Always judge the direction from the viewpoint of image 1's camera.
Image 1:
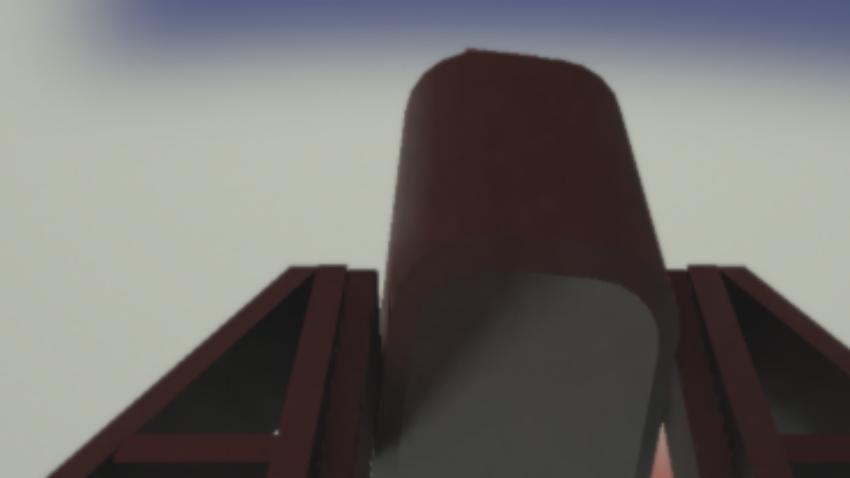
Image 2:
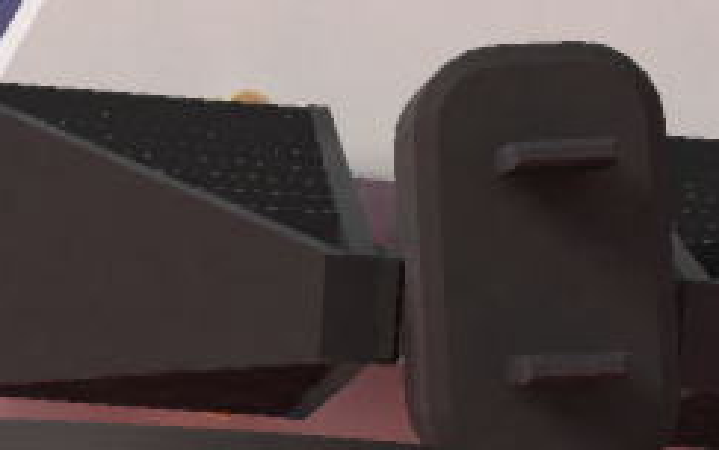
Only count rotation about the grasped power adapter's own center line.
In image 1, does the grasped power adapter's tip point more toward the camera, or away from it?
Away

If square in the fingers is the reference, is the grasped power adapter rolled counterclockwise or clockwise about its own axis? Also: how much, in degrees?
Clockwise, 7°
